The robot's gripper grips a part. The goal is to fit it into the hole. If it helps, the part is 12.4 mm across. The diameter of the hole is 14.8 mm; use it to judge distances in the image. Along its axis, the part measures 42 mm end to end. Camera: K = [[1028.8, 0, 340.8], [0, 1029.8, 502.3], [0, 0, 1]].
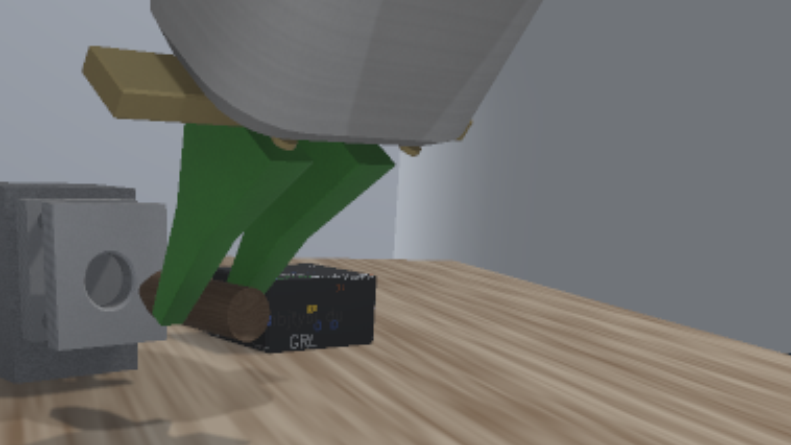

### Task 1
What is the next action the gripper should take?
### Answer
Move the part 1.1 mm to the far side. Then guide it straight in.
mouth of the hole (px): (110, 281)
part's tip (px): (147, 291)
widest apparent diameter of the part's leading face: 21 px
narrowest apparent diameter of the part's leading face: 18 px
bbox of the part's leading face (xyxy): [138, 280, 156, 301]
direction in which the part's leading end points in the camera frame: [-0.68, -0.27, 0.68]
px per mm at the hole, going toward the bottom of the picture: 3.7
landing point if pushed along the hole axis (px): (106, 281)
